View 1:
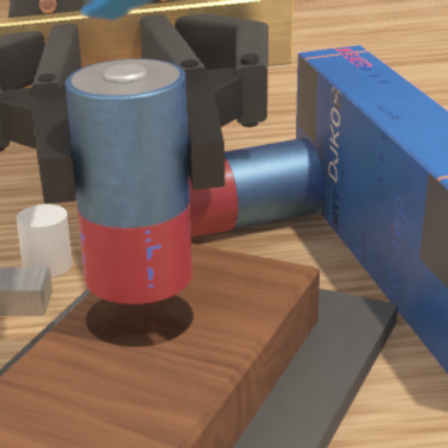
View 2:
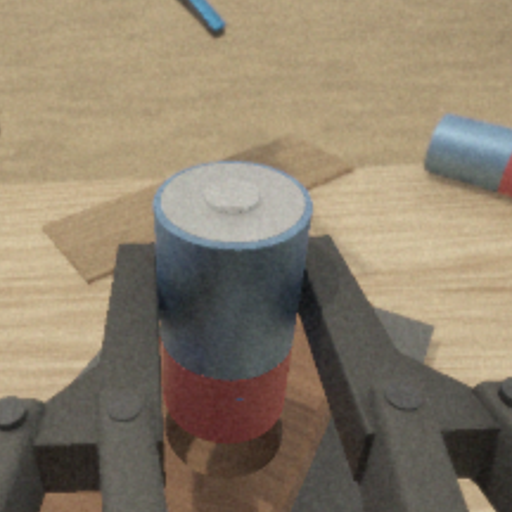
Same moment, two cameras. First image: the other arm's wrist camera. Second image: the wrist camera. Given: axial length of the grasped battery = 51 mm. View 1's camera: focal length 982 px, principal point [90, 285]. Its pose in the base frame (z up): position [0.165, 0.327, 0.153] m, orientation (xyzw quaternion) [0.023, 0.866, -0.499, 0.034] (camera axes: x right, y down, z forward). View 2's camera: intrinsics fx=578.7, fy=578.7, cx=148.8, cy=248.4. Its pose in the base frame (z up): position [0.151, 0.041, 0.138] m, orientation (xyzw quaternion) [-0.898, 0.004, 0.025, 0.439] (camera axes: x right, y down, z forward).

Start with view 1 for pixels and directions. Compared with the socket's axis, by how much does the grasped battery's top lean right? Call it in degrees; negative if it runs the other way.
0
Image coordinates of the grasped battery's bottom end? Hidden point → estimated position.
[138, 277]
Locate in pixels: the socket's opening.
[139, 316]
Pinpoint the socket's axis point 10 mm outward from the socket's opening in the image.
[136, 281]
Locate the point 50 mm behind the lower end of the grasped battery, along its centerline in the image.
[125, 76]
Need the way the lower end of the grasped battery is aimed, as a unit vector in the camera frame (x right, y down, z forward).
[0.08, 0.86, 0.50]
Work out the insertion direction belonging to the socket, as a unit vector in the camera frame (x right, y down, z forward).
[0.08, 0.86, 0.50]
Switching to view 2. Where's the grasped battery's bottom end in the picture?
[223, 392]
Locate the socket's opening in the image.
[223, 424]
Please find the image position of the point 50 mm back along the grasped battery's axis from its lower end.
[231, 198]
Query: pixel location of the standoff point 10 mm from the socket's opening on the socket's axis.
[224, 396]
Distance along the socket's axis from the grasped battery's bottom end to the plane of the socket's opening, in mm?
11.4 mm
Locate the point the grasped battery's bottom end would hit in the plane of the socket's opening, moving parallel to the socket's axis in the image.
[221, 423]
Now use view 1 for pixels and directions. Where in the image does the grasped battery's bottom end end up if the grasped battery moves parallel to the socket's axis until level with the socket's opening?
[140, 316]
